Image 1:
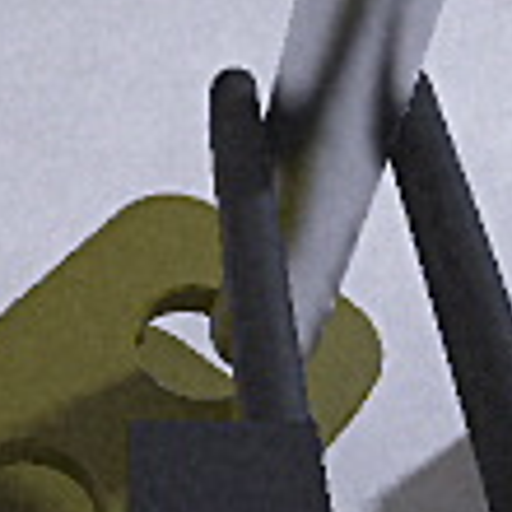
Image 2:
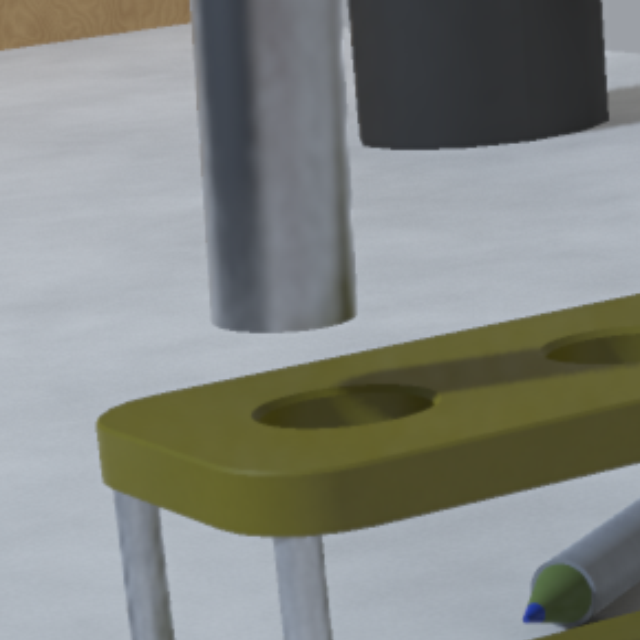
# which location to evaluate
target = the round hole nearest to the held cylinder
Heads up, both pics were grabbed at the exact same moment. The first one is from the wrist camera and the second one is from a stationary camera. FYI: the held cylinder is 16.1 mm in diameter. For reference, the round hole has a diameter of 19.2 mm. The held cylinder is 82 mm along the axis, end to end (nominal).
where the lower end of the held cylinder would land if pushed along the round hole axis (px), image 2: (292, 399)
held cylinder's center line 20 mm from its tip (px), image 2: (273, 134)
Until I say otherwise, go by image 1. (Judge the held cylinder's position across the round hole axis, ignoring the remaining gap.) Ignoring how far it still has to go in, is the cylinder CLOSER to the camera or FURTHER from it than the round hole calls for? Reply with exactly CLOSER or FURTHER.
CLOSER
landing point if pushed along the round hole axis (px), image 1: (250, 364)
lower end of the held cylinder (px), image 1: (264, 332)
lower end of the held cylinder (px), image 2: (284, 317)
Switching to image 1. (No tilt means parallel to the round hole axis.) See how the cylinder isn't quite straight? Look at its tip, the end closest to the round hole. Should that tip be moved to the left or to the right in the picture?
Left
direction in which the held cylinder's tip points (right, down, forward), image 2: [0.05, 0.95, 0.31]
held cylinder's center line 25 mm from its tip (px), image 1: (296, 233)
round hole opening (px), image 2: (345, 405)
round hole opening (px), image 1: (199, 341)
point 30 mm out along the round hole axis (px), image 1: (240, 227)
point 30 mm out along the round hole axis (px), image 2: (318, 129)
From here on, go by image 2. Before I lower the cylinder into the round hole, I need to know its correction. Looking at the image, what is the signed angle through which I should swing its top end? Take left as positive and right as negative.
2°
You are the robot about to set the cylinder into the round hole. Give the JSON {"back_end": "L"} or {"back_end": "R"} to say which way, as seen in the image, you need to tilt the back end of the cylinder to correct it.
{"back_end": "L"}
